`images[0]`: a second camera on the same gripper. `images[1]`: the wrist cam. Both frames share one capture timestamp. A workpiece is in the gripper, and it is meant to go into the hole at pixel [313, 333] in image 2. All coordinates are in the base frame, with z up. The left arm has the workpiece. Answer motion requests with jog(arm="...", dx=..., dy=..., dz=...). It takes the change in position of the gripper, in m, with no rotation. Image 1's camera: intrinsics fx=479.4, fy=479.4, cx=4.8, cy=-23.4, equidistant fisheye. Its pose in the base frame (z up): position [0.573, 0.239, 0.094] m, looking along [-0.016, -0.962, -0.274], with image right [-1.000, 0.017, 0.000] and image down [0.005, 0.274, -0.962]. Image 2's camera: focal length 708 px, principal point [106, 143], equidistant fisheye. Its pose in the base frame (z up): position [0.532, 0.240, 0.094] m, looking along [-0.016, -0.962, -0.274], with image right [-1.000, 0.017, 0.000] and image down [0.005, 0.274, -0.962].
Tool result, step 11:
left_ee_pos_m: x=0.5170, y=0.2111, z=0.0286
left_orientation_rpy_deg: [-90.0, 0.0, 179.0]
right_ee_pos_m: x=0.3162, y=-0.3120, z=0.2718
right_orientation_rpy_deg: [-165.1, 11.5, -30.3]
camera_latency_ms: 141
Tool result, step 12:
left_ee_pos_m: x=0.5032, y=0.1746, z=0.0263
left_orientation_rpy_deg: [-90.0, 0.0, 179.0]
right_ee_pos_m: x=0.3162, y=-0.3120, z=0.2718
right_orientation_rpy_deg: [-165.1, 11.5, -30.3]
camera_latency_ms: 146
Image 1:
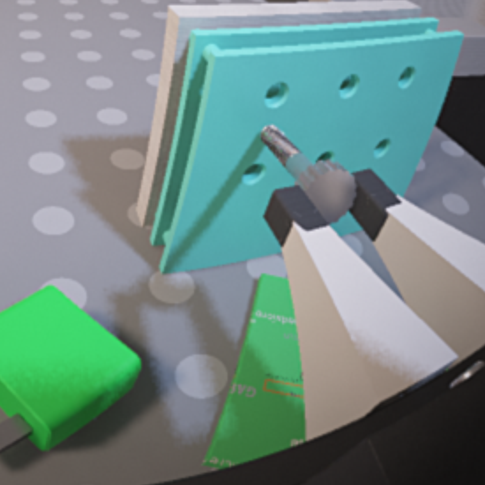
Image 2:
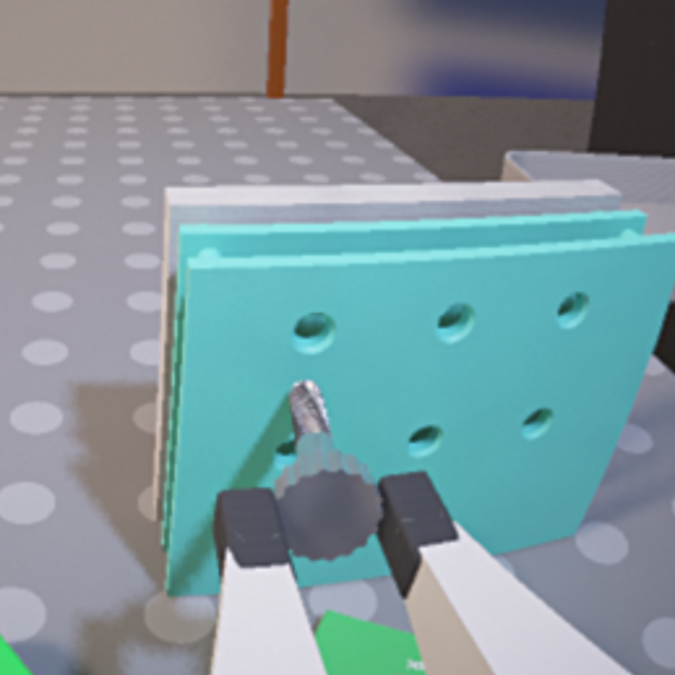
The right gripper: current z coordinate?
0.2718
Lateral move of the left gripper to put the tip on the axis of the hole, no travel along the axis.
jog(arm="left", dx=-0.0006, dy=0.0000, dz=0.0119)
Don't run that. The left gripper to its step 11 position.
jog(arm="left", dx=0.0138, dy=0.0365, dz=0.0023)
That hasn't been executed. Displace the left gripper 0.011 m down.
jog(arm="left", dx=0.0000, dy=0.0000, dz=-0.0110)
